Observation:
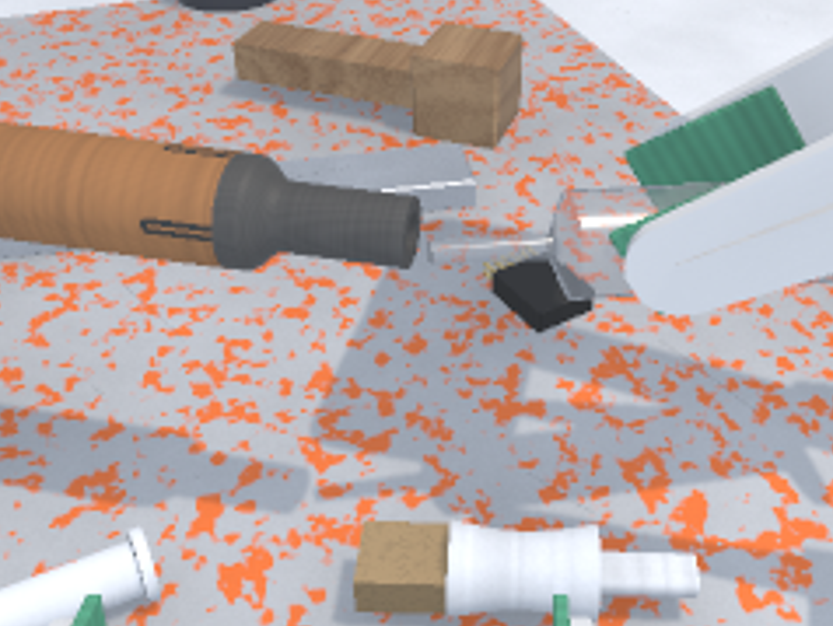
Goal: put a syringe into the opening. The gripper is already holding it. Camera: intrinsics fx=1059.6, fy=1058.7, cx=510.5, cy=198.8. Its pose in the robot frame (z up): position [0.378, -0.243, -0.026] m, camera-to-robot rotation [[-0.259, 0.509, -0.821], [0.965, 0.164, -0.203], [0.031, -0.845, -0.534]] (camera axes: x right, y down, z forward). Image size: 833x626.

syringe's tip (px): x=430, y=253
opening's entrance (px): x=412, y=232
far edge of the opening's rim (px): x=416, y=233
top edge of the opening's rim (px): x=414, y=211
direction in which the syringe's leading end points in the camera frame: [-0.98, 0.05, -0.21]
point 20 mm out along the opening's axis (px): x=541, y=249
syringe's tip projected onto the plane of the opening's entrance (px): x=412, y=250

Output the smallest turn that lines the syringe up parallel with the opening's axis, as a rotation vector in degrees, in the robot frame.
[2, 0, -22]

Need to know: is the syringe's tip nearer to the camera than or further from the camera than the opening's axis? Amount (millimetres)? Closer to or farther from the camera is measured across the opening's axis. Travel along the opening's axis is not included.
Unclear from this view: somewhere between 3.0 mm nearer and 8.0 mm further. A closer look or another angle would help.

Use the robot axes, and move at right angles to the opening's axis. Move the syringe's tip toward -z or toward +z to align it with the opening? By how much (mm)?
+z, 3.4 mm

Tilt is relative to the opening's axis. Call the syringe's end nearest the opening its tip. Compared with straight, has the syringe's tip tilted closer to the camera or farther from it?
Closer to the camera.

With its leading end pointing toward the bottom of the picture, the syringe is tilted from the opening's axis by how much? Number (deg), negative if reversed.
10

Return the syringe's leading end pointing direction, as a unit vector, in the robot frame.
[0.45, -0.89, 0.04]
